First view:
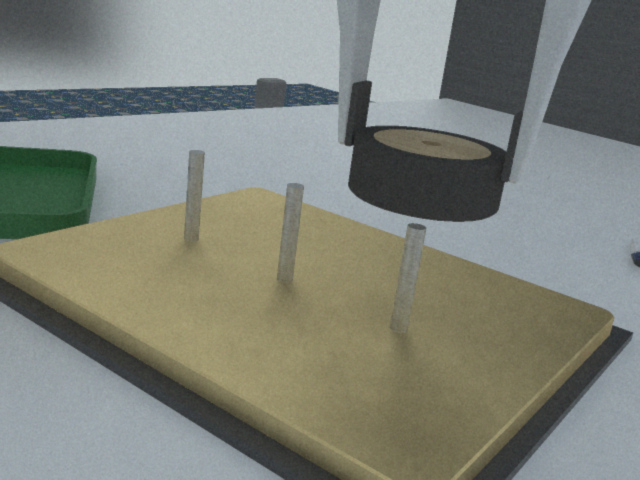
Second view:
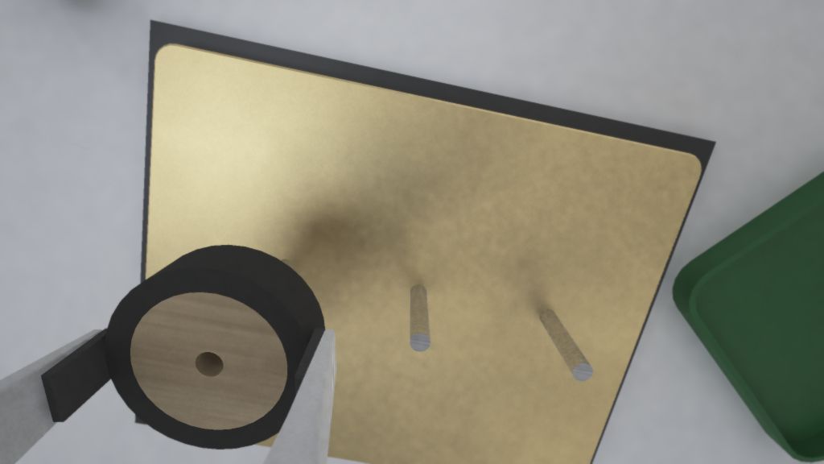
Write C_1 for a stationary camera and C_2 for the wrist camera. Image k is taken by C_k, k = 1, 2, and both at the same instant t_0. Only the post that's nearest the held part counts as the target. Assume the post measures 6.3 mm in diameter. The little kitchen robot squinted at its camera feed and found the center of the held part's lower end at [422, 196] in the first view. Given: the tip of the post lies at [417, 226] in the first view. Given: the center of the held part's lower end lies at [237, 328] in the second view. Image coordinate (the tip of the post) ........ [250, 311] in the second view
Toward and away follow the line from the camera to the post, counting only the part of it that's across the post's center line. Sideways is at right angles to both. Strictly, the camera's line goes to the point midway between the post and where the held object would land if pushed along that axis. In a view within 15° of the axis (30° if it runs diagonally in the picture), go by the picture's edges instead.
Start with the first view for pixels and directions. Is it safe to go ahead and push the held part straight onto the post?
Yes. It's lined up and straight, so slide it straight on.
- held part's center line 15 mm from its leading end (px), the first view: [430, 151]
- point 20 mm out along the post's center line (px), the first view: [427, 167]
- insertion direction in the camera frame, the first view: [-0.12, 0.93, 0.34]
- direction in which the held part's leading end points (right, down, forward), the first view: [-0.12, 0.93, 0.34]
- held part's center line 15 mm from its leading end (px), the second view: [214, 358]
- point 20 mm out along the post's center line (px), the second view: [222, 347]
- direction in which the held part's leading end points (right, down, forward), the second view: [0.00, -0.28, 0.96]
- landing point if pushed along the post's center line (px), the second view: [250, 311]
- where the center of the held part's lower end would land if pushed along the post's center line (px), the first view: [417, 226]
